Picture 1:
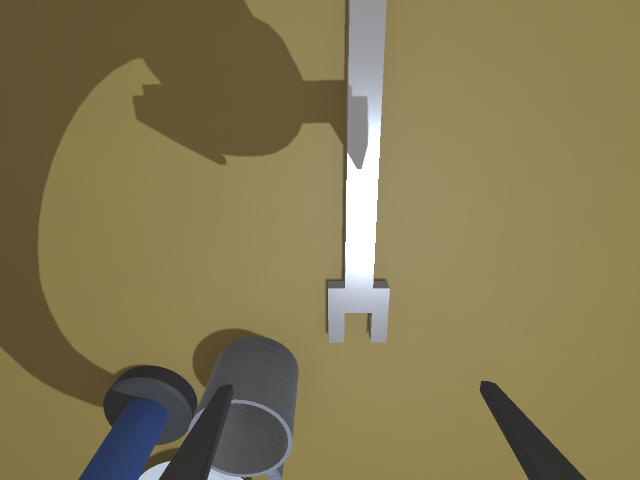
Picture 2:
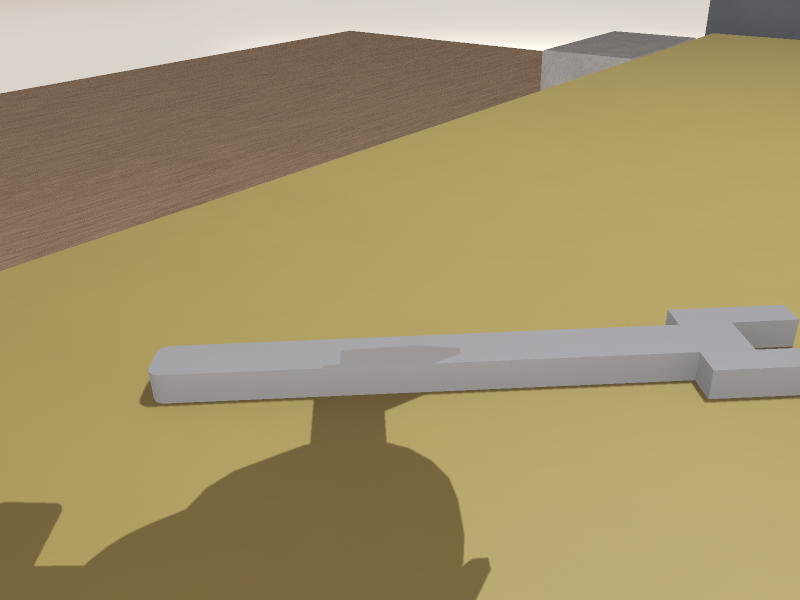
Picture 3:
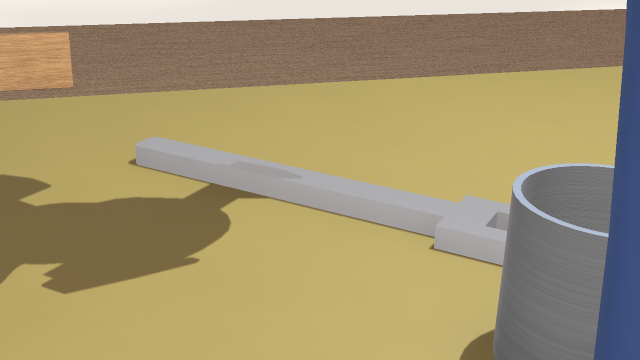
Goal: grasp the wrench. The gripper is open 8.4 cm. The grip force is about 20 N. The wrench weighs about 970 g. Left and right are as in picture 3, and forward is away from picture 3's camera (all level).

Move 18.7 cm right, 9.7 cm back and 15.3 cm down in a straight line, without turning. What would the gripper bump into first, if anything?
The mug
